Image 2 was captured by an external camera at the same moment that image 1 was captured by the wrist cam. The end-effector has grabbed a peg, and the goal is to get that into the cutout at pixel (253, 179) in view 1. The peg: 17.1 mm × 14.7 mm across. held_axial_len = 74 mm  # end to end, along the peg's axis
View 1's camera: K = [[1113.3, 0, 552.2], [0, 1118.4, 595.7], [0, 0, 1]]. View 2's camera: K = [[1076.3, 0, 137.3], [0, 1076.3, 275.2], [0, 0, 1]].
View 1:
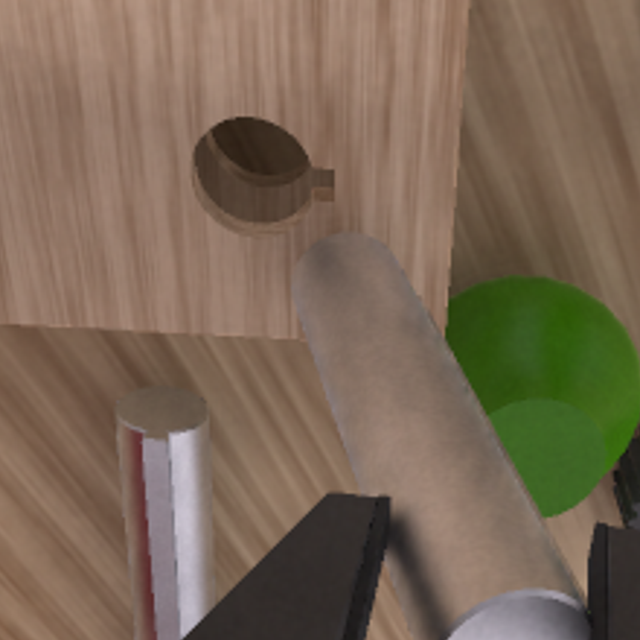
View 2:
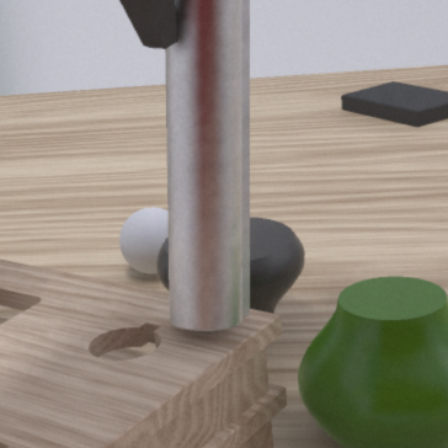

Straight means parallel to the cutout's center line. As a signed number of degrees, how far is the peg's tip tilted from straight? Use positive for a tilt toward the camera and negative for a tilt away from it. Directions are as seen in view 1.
-3°
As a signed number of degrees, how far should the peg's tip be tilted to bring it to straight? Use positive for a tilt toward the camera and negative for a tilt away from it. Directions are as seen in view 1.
+3°
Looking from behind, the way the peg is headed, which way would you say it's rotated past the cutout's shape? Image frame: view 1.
Clockwise.
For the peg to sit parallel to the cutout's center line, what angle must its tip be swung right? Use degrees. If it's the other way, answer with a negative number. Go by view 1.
11
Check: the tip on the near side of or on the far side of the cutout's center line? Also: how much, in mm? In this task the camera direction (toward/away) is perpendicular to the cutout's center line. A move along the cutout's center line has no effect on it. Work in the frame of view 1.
far side, 11.0 mm
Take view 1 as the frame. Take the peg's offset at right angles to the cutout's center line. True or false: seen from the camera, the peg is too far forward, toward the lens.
False
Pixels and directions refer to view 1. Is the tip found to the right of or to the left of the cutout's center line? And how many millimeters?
right, 12.7 mm
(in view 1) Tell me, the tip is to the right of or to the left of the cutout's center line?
right
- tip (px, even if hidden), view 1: (347, 286)
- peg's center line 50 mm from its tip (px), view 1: (442, 498)
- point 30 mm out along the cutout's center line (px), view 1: (233, 288)
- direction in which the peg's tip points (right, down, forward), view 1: [-0.32, -0.62, 0.72]
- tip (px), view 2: (205, 322)
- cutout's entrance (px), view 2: (124, 343)
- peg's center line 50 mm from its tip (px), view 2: (203, 71)
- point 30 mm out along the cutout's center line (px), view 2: (106, 203)
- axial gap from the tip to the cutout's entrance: 2.1 mm
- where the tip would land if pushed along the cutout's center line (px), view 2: (206, 331)
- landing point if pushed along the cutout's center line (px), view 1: (347, 278)
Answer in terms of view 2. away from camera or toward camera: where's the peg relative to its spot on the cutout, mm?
away from camera, 1.3 mm
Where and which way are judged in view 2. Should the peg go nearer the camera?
Yes
